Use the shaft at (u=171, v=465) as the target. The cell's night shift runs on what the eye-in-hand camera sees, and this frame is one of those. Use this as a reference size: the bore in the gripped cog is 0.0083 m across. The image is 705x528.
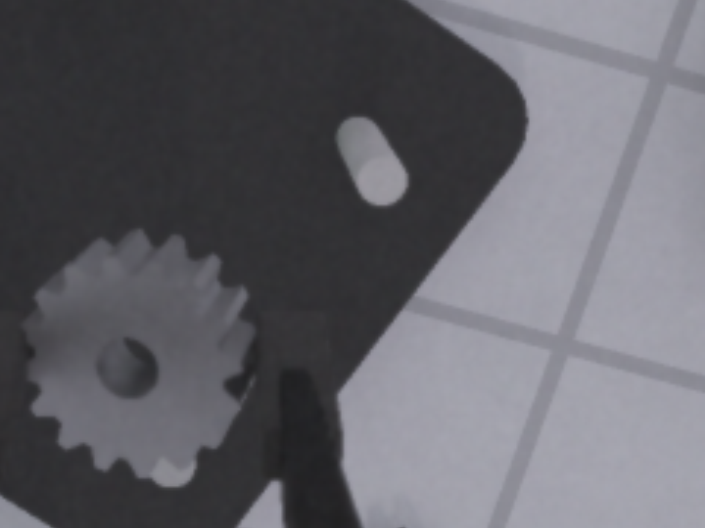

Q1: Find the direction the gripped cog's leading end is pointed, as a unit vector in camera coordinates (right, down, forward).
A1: [0.25, -0.20, 0.95]
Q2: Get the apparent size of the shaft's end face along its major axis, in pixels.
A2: 48 px
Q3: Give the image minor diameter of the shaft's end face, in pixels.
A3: 44 px
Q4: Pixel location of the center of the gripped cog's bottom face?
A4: (151, 335)
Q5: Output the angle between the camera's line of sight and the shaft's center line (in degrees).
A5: 28°
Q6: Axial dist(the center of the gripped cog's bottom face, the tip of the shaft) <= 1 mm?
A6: No
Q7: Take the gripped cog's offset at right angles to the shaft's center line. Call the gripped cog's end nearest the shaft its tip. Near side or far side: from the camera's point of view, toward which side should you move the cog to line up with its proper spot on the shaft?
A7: Far side
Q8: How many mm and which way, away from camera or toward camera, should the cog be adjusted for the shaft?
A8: 32 mm away from the camera.
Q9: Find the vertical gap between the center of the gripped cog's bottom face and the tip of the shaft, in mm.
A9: 25 mm
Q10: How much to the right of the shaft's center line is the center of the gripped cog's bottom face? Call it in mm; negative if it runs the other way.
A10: -4
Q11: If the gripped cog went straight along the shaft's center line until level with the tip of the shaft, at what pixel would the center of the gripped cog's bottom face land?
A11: (158, 273)
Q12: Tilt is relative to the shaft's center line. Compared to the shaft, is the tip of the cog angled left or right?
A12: Right.
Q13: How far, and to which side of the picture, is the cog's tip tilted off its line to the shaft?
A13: 14° to the right
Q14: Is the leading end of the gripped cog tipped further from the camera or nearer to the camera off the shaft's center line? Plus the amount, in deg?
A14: Nearer, 2°
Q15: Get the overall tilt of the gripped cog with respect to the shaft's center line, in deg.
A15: 14°
